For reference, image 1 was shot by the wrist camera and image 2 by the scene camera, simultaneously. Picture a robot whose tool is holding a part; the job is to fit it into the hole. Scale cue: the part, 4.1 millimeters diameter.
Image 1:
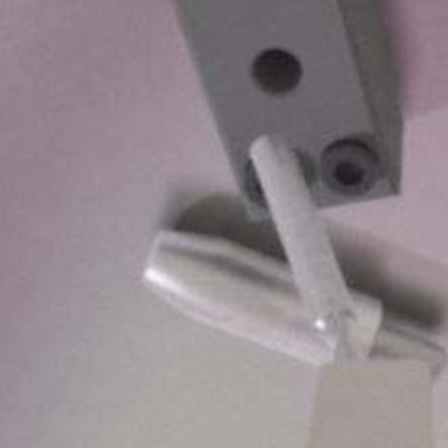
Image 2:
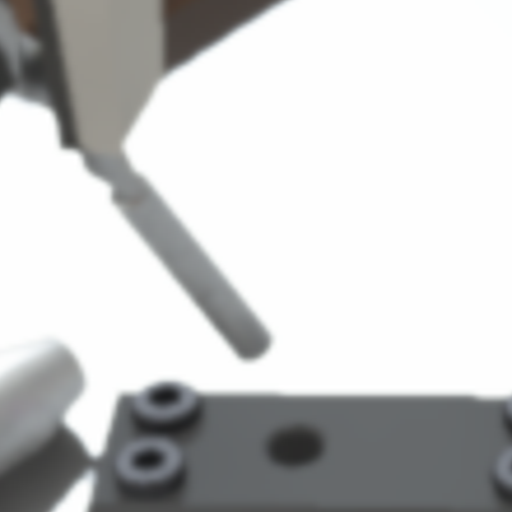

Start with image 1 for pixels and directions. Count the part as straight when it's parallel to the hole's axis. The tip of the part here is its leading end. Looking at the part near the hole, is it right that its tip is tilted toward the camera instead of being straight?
Yes
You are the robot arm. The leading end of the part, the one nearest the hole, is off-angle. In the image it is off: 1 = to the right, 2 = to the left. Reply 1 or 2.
2
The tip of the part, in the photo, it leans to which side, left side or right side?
left
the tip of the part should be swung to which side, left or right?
right
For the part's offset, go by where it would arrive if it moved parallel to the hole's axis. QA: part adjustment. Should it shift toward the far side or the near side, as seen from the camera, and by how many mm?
Near side, 2 mm
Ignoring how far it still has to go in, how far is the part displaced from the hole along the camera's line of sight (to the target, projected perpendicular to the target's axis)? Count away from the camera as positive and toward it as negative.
+2 mm
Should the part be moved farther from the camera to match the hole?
No
